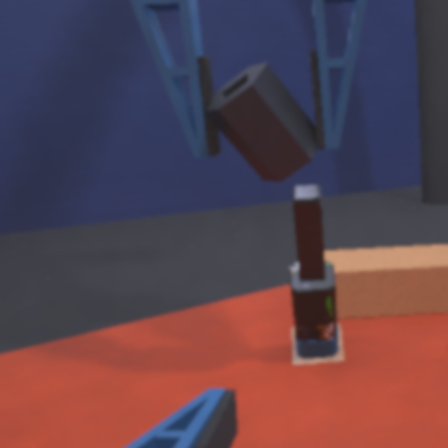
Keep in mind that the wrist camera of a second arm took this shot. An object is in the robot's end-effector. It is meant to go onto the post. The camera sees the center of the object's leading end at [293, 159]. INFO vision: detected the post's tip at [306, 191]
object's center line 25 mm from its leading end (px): [241, 96]
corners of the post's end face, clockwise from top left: [294, 185], [318, 184], [319, 198], [294, 199]
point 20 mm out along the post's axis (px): [302, 138]
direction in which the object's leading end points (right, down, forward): [0.54, 0.67, 0.51]
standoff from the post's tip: 13 mm
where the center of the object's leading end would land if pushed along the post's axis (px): [296, 194]
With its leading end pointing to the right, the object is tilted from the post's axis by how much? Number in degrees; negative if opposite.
33
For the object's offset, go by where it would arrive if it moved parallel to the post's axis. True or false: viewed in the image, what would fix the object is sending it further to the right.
True
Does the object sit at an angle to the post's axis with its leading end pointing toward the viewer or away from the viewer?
toward
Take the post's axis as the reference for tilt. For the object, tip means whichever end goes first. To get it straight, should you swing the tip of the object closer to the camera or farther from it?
farther
